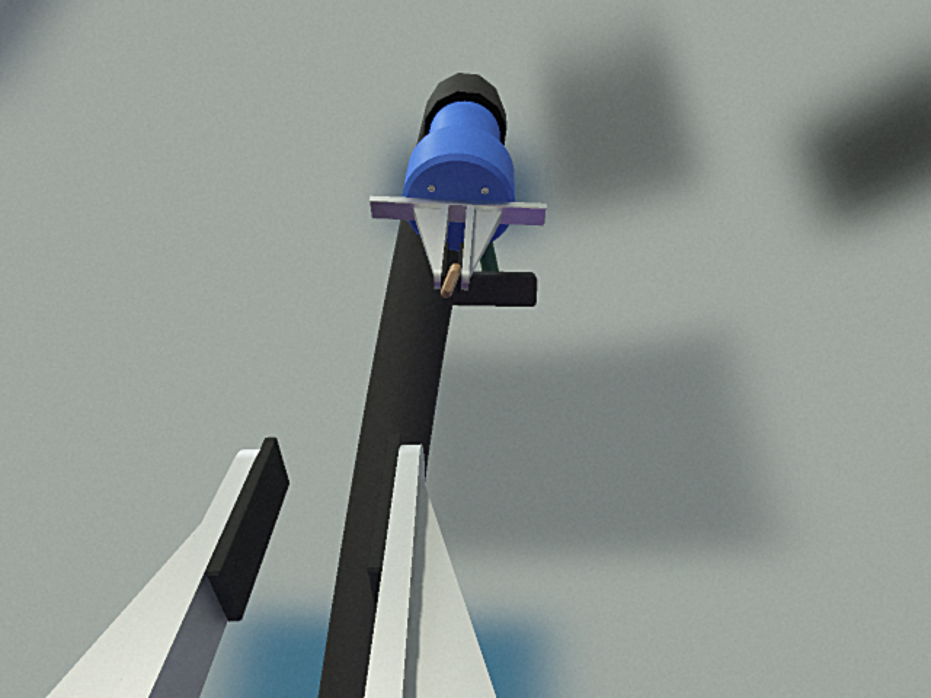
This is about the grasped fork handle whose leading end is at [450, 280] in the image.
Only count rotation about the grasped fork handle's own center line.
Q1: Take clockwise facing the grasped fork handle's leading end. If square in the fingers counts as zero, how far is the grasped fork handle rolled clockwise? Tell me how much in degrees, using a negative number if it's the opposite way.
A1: +20

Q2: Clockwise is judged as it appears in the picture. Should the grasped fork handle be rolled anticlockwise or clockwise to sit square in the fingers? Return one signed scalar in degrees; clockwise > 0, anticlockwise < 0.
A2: -20

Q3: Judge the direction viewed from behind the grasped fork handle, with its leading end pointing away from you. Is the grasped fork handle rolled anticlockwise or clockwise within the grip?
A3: anticlockwise
